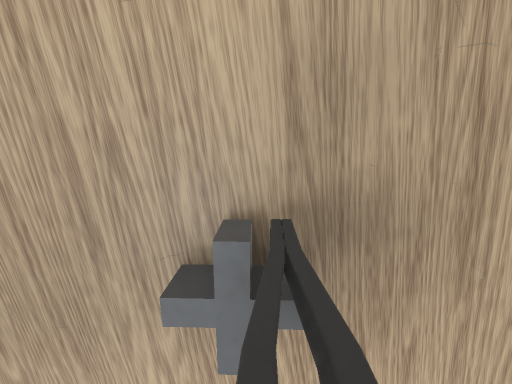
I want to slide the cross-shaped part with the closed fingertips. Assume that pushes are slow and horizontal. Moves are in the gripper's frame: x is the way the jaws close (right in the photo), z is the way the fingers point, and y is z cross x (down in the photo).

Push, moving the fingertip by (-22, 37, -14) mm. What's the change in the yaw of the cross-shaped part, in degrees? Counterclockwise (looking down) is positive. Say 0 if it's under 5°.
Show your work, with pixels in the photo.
The push goes from (280, 230) to (245, 287).
In the photo, it goes mostly down.
The center of mass is at (235, 293). Projected to the push's height, it's at (235, 298).
The push's line passes through the center of mass.
Pushing down, through the center of mass, slides it with almost no turn.
Answer: 0

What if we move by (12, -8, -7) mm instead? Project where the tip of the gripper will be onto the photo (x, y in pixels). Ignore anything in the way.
(303, 228)
